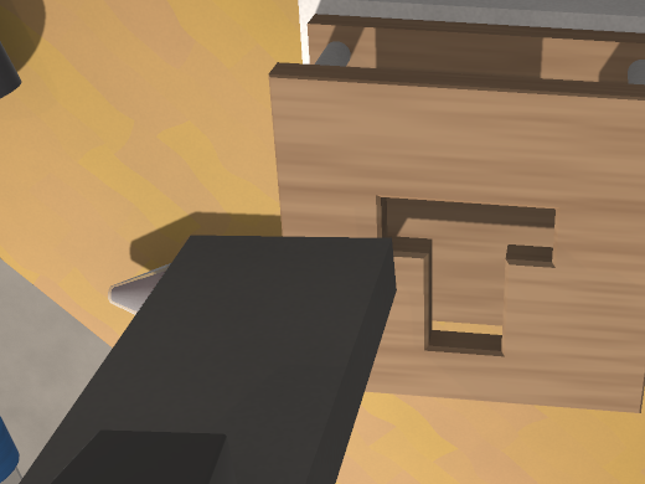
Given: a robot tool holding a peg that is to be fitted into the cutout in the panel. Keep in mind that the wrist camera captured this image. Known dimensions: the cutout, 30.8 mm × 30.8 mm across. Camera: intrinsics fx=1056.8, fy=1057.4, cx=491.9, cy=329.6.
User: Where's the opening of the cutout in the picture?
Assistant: [465, 280]
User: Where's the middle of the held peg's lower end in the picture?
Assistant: [305, 318]
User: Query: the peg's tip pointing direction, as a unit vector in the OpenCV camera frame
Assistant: [0.09, -0.54, 0.83]
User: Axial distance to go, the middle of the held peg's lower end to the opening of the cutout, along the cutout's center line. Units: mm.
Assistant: 37.0 mm
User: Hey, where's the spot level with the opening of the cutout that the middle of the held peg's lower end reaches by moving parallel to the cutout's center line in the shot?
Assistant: [354, 205]
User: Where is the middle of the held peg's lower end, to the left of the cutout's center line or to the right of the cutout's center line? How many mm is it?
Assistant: 22.9 mm left
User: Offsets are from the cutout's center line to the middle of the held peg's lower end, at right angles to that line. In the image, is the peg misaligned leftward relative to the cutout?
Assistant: Yes
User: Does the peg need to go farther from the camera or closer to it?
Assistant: Farther from the camera, by 7.7 mm.
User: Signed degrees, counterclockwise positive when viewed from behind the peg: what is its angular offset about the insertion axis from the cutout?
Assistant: +4
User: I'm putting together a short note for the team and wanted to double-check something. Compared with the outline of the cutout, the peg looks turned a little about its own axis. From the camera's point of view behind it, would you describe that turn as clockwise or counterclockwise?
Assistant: Counterclockwise
